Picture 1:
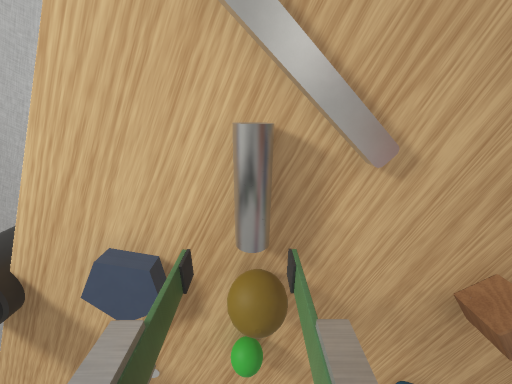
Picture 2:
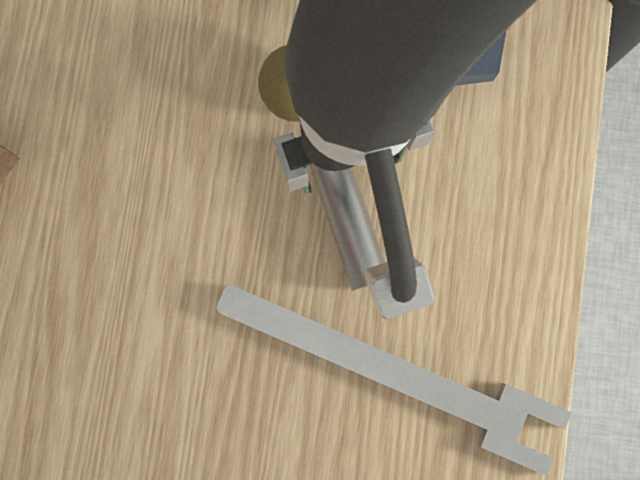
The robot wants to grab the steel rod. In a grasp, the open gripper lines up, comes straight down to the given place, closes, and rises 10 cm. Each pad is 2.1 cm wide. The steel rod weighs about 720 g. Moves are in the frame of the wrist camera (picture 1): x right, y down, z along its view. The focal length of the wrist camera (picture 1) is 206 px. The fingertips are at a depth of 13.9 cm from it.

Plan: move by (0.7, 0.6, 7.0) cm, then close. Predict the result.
It swings in the fingers, since they grip too far from its center of mass.

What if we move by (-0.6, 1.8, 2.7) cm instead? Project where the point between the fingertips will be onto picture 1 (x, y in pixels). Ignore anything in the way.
(235, 273)

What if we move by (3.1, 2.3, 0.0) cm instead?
(286, 295)
